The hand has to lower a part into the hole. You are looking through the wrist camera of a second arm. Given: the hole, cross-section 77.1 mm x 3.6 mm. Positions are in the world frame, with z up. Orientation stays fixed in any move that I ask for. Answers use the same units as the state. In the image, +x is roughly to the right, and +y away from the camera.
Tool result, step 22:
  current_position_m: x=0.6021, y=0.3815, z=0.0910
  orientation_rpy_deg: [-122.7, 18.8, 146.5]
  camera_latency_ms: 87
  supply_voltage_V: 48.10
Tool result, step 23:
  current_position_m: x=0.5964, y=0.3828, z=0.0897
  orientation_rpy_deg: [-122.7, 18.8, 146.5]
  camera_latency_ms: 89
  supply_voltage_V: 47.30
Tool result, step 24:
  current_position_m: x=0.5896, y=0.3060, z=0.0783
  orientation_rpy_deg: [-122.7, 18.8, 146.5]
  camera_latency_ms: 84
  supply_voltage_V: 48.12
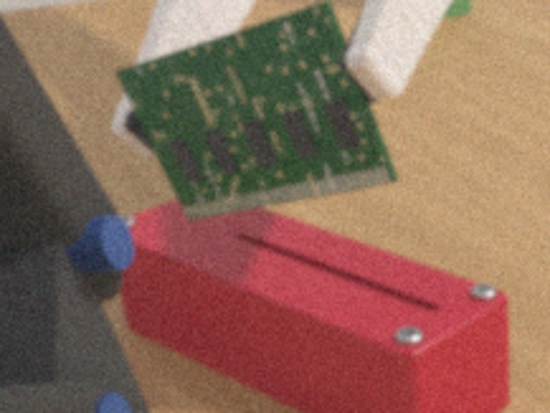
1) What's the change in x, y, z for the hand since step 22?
x=-0.0125, y=-0.0755, z=-0.0127
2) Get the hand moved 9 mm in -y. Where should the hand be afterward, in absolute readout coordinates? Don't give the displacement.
x=0.5896, y=0.2970, z=0.0783
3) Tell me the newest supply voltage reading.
48.12 V
